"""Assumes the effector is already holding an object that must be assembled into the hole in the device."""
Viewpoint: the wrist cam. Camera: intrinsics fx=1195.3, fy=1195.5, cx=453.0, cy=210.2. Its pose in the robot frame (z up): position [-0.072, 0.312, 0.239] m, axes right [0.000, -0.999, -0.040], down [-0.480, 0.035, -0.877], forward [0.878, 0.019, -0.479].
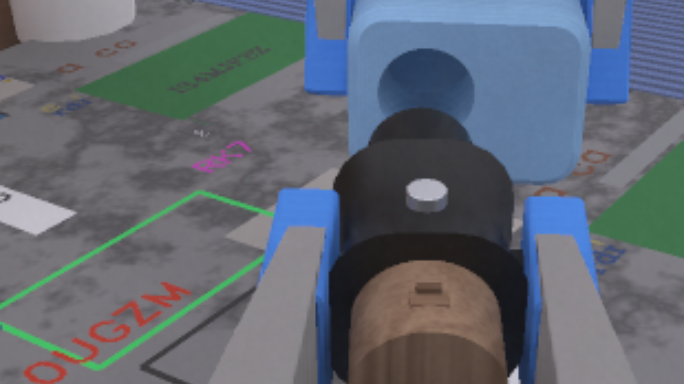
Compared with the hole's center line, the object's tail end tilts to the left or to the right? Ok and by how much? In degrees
Right, 2.5 deg

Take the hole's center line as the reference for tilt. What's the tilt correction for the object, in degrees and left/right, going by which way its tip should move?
2.5° right

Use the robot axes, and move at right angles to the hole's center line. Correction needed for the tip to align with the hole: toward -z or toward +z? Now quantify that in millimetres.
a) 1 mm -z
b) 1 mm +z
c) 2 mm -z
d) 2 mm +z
a

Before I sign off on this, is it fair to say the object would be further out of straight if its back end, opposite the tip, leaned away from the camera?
Yes

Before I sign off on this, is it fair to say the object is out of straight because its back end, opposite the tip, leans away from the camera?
Yes

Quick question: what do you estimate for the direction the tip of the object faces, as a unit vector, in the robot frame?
[1.00, 0.04, 0.07]

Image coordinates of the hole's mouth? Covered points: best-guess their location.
(426, 94)

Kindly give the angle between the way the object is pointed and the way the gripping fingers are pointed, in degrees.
2.4 deg

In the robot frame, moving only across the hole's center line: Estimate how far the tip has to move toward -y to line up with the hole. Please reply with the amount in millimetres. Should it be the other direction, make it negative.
0

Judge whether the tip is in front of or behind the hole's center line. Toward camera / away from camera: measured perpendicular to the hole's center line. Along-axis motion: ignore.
In front

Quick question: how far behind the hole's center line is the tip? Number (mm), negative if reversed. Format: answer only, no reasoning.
-1

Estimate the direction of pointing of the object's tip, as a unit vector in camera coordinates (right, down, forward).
[-0.04, -0.54, 0.84]

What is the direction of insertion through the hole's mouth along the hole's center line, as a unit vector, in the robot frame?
[1.00, 0.00, 0.01]

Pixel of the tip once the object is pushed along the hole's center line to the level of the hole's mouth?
(423, 89)

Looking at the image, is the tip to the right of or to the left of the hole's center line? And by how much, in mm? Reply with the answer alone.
0 mm

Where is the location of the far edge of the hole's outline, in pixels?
(424, 138)

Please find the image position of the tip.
(420, 152)
